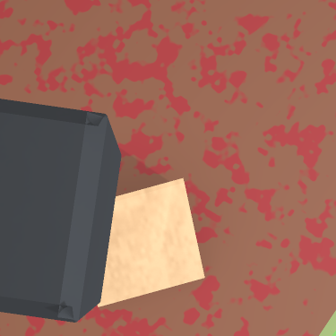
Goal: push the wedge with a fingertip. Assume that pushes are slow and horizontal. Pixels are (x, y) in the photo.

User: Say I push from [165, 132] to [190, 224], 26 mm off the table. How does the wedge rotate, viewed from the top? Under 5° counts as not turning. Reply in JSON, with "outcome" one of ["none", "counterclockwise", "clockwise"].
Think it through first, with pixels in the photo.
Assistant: In the photo, it goes mostly down.
The center of mass is at [134, 234].
The push's line passes right of the center of mass.
Pushing down, right of the center of mass, turns it clockwise.
Answer: {"outcome": "clockwise"}
